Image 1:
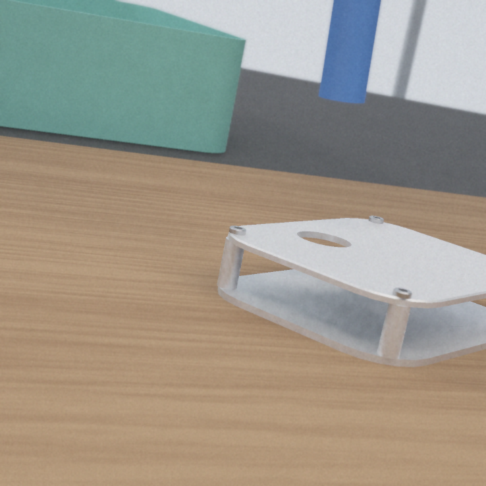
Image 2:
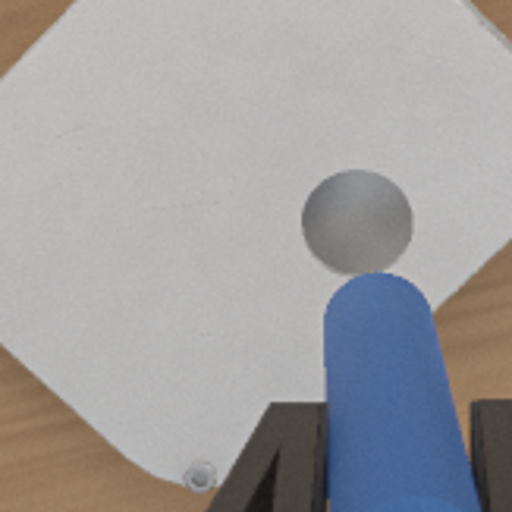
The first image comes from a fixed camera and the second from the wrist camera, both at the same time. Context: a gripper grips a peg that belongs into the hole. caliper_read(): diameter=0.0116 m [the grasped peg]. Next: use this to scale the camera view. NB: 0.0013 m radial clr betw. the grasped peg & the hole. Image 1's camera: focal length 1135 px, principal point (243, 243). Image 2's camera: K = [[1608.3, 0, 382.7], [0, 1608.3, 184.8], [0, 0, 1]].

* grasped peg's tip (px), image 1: (341, 99)
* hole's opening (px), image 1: (324, 239)
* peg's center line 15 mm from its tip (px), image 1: (351, 38)
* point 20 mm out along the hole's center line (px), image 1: (340, 163)
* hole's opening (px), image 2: (357, 224)
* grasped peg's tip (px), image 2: (378, 325)
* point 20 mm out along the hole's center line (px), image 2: (353, 271)
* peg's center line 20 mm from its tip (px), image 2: (387, 394)
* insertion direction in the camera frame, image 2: [0.00, -0.24, 0.97]
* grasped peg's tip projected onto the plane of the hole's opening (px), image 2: (380, 232)
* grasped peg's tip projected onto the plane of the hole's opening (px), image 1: (312, 236)
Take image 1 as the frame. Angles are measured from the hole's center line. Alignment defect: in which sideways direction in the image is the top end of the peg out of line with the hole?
Left
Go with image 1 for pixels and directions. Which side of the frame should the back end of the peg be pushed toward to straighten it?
Right
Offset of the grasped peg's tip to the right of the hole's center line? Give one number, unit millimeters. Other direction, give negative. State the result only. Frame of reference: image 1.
-3.1
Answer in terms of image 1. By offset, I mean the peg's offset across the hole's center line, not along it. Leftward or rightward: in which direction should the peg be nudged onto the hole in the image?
Rightward
